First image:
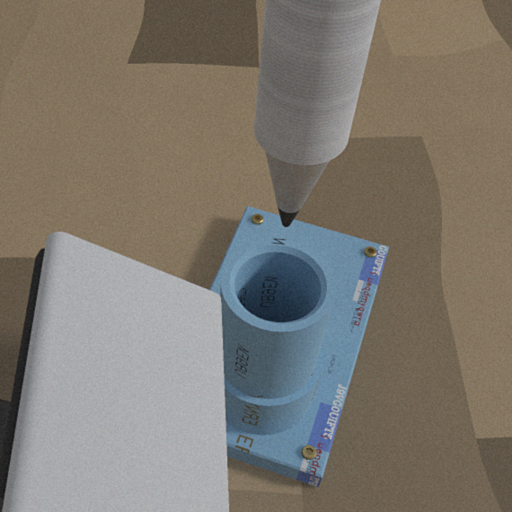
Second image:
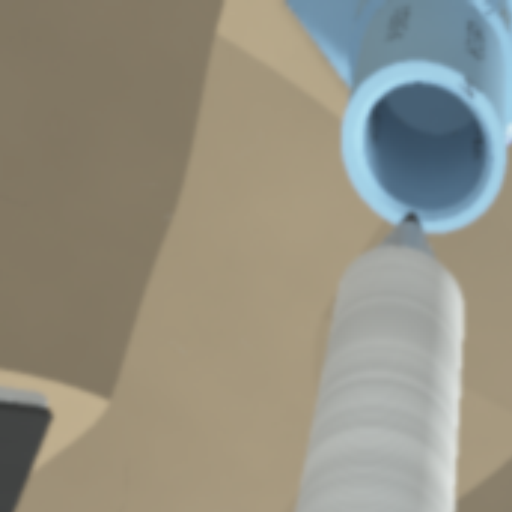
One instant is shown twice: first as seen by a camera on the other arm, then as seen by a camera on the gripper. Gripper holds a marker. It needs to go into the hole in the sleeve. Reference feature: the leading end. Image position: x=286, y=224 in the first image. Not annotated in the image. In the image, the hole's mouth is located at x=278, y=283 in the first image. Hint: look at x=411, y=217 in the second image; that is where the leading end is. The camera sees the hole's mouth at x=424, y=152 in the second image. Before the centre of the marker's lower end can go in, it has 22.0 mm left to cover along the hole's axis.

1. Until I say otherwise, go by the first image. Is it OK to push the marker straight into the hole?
Yes. It's lined up and straight, so push it straight in.
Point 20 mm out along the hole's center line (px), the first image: x=287, y=227
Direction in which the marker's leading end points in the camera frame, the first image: [-0.05, 0.55, 0.83]
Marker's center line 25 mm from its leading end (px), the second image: x=401, y=303
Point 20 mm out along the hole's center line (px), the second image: x=417, y=209
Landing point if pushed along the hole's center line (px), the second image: x=419, y=153
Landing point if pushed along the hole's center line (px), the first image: x=276, y=285
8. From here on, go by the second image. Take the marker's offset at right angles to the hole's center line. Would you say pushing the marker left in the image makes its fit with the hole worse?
Yes
